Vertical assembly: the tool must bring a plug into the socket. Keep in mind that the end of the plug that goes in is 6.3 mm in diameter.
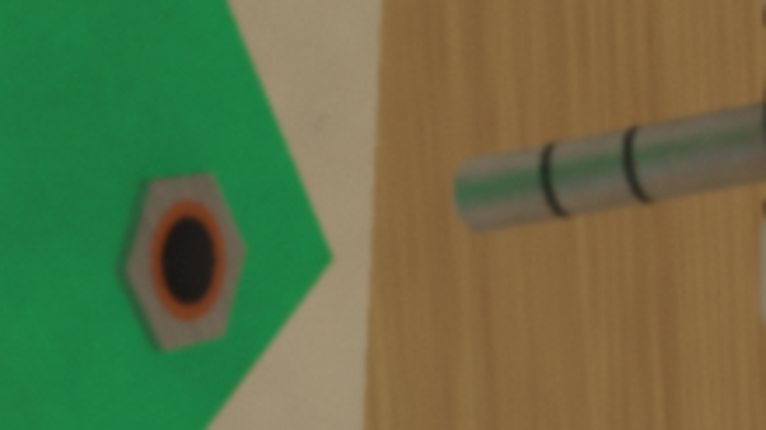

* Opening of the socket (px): (188, 260)
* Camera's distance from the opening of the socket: 16.0 cm

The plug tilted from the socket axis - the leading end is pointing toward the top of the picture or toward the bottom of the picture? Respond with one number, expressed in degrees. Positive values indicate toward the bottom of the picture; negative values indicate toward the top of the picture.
9

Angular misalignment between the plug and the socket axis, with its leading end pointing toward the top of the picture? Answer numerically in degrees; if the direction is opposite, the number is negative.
-9
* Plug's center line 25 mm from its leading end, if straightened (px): (741, 195)
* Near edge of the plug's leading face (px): (450, 198)
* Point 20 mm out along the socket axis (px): (427, 261)
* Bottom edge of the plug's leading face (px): (468, 224)
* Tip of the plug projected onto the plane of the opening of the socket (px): (397, 199)
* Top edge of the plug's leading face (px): (461, 172)

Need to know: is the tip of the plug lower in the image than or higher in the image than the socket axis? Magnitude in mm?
Higher, 4.7 mm

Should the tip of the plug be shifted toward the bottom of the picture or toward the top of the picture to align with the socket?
Down

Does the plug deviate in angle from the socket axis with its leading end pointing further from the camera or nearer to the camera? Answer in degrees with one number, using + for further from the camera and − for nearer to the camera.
1
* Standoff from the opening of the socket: 6.5 mm

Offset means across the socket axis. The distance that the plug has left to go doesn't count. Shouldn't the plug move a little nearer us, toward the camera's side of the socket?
Yes

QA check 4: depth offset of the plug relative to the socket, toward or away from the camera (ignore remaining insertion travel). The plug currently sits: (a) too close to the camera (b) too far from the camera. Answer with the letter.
b
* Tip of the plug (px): (464, 198)
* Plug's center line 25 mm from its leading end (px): (736, 147)
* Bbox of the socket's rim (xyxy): [159, 214, 216, 306]
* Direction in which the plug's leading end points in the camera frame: [-0.90, 0.15, 0.40]
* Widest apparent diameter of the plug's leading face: 53 px
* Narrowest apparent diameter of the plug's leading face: 27 px
